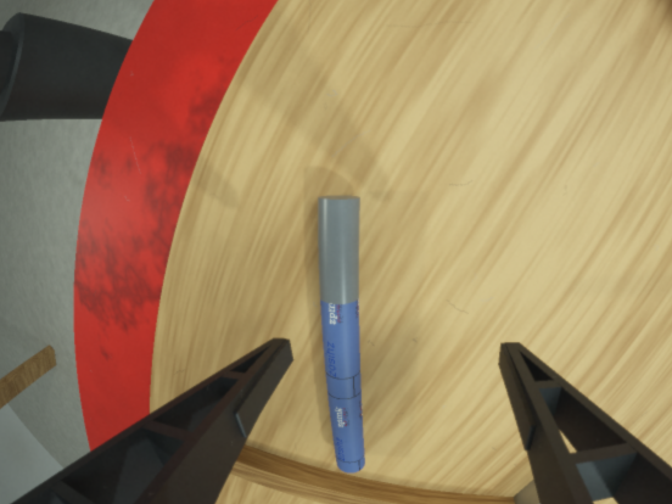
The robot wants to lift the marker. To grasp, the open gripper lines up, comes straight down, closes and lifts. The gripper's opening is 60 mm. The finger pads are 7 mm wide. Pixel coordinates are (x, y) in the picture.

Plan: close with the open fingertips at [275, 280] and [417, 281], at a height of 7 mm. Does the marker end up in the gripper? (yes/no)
yes
